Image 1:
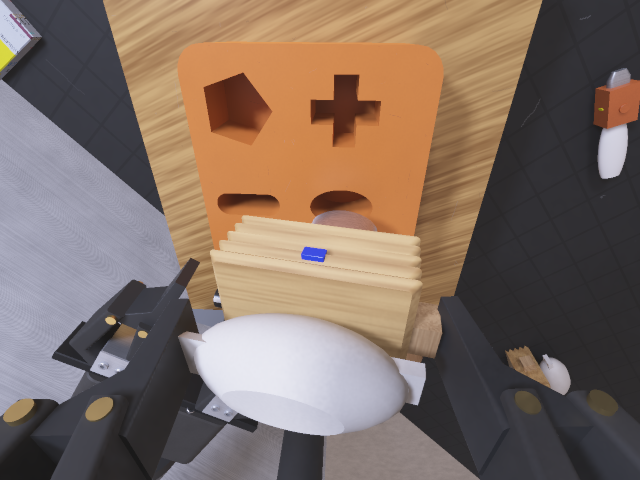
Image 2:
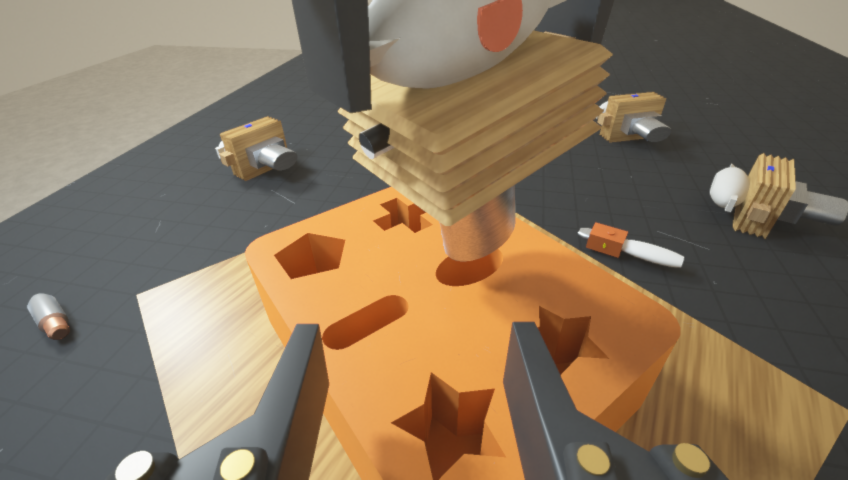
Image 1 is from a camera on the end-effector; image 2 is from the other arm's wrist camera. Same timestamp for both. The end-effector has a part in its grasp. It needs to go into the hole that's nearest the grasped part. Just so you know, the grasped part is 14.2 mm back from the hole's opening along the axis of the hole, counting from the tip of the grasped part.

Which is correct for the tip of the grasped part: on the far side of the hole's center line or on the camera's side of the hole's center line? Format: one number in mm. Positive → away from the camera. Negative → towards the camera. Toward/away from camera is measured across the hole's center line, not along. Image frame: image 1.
+2.8

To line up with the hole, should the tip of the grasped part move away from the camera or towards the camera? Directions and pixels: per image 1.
Towards

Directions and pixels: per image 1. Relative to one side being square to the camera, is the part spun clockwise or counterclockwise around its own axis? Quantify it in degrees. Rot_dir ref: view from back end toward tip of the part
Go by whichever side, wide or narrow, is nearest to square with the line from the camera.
Counterclockwise, 13.8°

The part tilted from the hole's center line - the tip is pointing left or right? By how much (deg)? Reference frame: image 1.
Right, 9.8°

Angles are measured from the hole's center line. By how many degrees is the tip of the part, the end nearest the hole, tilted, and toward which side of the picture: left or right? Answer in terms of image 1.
9.8° to the right

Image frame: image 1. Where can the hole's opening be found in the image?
(341, 207)

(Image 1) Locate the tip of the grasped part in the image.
(344, 227)

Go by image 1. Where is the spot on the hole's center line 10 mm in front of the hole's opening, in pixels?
(340, 217)

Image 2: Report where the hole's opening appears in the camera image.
(470, 264)

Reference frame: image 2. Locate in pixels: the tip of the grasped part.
(480, 237)

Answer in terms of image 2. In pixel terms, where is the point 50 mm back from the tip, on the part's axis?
(469, 109)

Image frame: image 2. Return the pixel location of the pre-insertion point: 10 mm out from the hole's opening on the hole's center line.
(471, 244)

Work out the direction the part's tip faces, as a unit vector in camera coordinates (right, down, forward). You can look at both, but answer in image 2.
[0.16, 0.71, 0.68]

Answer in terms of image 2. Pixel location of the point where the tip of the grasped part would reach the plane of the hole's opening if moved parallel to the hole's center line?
(478, 266)

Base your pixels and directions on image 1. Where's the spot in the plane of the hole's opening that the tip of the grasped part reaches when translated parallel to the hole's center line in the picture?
(344, 212)

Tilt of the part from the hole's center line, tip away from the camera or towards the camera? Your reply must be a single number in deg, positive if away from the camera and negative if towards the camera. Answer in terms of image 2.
+7.1

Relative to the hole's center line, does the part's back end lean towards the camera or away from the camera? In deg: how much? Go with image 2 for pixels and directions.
Towards, 7.1°
